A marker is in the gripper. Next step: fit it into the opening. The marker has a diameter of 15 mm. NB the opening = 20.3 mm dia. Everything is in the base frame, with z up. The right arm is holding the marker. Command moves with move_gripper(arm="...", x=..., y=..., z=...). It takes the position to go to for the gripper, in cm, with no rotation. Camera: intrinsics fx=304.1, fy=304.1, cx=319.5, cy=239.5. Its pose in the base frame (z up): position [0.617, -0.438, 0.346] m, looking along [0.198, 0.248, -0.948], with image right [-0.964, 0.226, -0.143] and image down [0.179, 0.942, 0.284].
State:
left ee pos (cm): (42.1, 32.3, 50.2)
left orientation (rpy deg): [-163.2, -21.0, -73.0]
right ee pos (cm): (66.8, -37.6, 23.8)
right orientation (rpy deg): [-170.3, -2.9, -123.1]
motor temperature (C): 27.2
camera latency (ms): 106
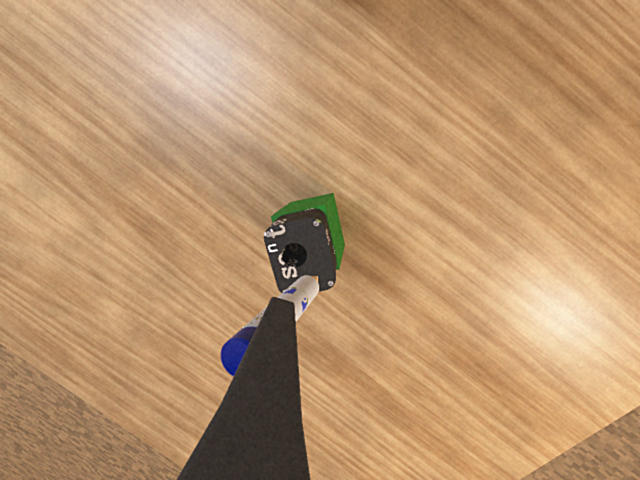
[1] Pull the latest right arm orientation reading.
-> [-170.3, -2.9, -123.1]
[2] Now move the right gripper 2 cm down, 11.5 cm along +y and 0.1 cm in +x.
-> move_gripper(arm="right", x=66.9, y=-26.1, z=21.8)
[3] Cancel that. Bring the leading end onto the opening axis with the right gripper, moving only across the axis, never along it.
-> move_gripper(arm="right", x=68.5, y=-38.7, z=24.0)
